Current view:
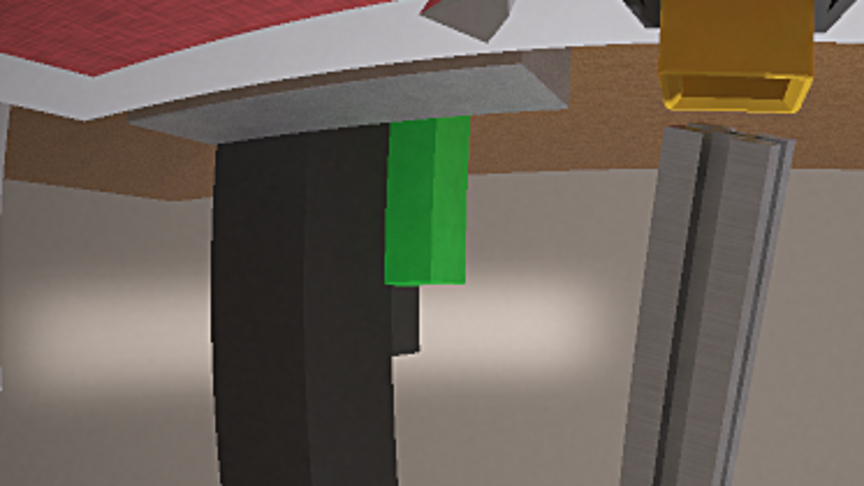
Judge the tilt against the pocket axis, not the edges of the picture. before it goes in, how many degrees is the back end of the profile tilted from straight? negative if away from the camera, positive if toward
-18°
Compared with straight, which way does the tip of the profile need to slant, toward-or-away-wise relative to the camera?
Away from the camera
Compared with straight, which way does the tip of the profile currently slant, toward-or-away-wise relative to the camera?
Toward the camera
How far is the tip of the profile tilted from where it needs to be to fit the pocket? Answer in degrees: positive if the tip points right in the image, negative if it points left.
+8°
